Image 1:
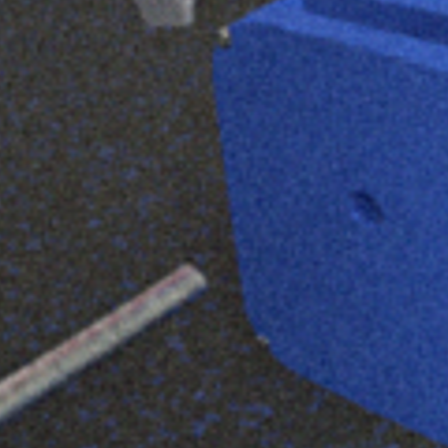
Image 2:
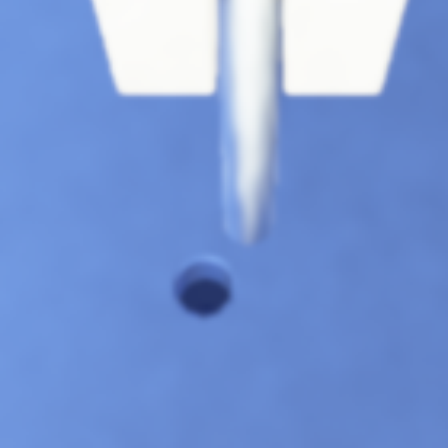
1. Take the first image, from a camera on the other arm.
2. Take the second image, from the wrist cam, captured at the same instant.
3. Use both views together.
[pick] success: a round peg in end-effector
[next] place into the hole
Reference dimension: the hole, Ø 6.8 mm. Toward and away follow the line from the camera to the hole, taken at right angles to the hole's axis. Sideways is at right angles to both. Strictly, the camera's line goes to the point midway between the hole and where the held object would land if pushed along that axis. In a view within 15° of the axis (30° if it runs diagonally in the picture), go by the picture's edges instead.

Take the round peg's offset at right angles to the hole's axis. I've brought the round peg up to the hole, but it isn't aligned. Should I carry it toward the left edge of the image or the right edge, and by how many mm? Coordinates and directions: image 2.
The left edge, 5.2 mm
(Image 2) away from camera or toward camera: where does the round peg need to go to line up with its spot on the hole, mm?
away from camera, 4.8 mm
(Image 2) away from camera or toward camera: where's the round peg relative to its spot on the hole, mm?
toward camera, 4.8 mm
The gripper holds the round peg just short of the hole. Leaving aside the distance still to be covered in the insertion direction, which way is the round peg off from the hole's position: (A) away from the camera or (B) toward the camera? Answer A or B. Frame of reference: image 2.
B
